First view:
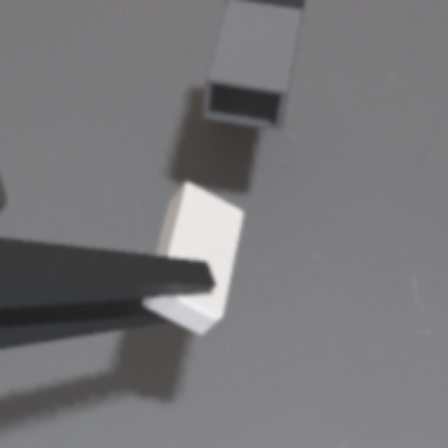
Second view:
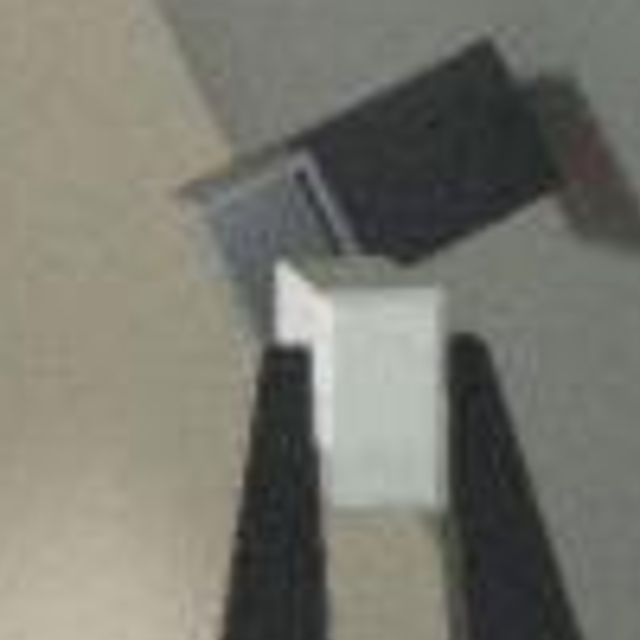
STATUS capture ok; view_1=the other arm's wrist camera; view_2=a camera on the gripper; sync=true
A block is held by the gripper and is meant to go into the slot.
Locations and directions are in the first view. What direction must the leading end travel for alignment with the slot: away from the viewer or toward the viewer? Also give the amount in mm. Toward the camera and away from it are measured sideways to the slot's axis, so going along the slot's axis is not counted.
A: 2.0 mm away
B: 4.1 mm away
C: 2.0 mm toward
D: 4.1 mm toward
A
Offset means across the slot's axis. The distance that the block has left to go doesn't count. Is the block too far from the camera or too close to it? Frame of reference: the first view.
Too close to the camera, by 2.0 mm.
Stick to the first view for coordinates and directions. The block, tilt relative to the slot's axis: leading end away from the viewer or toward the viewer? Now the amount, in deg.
0 degrees
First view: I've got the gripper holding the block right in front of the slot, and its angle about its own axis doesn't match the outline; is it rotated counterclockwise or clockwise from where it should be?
It's rotated 25° clockwise from where it should be.
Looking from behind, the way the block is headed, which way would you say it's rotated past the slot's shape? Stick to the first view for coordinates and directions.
Clockwise.
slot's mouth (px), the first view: x=243, y=105
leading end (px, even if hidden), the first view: x=206, y=204
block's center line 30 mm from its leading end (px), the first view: x=183, y=305
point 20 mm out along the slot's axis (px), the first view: x=231, y=159
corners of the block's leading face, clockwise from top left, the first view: x=188, y=183, x=238, y=209, x=224, y=224, x=175, y=199
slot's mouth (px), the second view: x=292, y=265
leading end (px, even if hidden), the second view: x=328, y=346
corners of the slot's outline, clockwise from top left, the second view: x=205, y=212, x=302, y=166, x=378, y=316, x=281, y=363
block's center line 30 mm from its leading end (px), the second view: x=379, y=400
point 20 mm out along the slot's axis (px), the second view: x=312, y=281
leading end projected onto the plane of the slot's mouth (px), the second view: x=286, y=302
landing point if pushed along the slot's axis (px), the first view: x=232, y=96
